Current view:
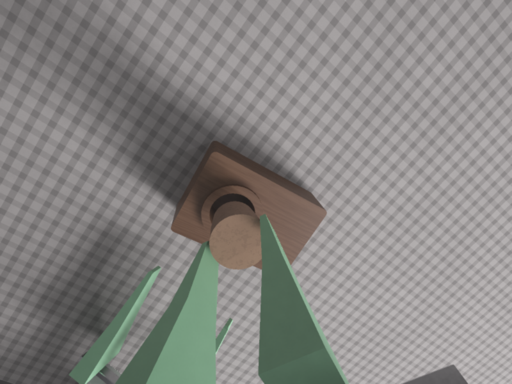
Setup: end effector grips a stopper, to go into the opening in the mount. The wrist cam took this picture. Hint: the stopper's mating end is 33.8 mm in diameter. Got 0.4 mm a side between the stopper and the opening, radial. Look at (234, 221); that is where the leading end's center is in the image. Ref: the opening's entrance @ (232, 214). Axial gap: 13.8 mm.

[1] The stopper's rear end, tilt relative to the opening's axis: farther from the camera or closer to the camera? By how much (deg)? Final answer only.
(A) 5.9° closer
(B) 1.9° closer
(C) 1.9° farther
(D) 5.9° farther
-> A
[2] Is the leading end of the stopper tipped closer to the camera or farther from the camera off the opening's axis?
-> farther
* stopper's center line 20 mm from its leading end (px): (237, 232)
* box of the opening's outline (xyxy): [209, 193, 255, 234]
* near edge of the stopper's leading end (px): (231, 201)
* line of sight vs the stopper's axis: 21.3°
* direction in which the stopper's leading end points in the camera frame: [-0.16, -0.26, 0.95]
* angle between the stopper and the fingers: 8.1°
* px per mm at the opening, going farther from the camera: 1.2
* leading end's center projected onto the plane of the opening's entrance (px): (233, 213)
